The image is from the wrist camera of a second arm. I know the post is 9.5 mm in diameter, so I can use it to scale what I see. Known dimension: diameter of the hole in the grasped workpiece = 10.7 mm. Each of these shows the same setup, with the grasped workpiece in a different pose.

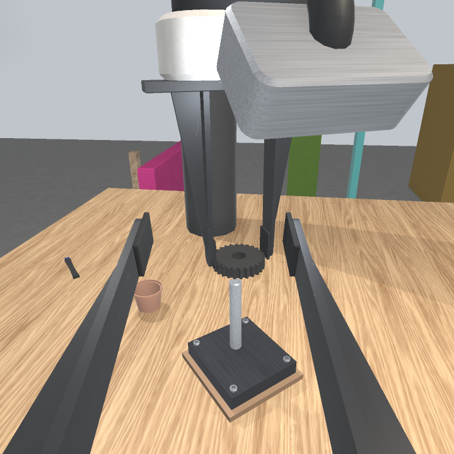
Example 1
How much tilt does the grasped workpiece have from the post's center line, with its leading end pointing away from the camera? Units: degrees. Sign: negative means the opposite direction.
0
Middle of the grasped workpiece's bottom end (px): [238, 265]
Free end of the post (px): [235, 281]
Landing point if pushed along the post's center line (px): [238, 285]
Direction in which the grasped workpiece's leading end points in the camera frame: [0.02, 0.91, 0.41]

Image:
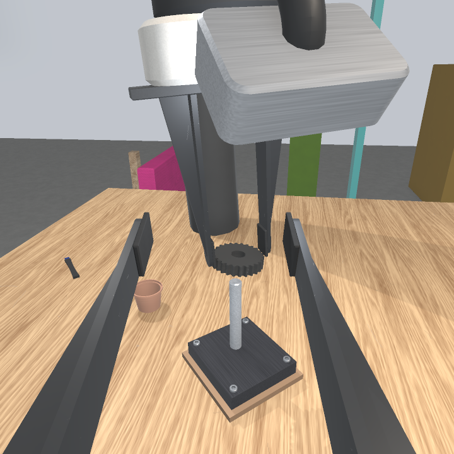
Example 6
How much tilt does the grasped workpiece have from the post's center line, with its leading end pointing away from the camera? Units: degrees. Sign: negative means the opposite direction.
-1
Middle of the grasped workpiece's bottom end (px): [237, 263]
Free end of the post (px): [235, 281]
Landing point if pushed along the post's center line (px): [237, 283]
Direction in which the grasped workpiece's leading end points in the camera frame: [-0.07, 0.92, 0.39]

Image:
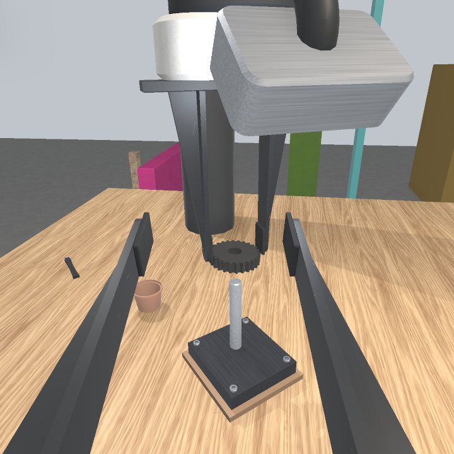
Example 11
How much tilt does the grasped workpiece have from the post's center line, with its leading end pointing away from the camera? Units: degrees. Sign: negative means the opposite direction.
-1
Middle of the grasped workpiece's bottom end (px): [234, 260]
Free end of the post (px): [235, 281]
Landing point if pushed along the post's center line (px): [234, 280]
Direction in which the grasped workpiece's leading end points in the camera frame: [-0.03, 0.92, 0.39]

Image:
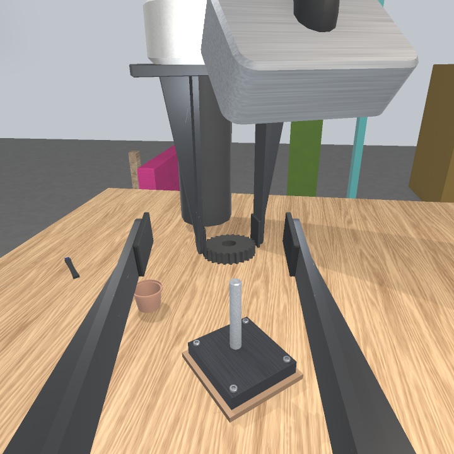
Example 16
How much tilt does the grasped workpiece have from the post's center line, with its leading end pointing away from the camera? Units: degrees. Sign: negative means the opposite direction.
-5
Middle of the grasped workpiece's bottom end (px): [229, 253]
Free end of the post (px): [235, 281]
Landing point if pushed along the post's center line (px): [229, 282]
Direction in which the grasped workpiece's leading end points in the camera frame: [0.04, 0.94, 0.33]

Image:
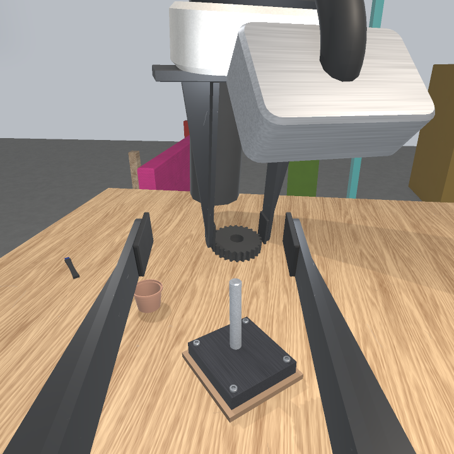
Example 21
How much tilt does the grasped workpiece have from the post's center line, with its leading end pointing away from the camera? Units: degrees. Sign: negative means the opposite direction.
7
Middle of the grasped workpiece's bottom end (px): [236, 247]
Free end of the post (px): [235, 281]
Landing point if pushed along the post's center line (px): [236, 273]
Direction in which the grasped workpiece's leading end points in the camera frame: [-0.05, 0.85, 0.52]
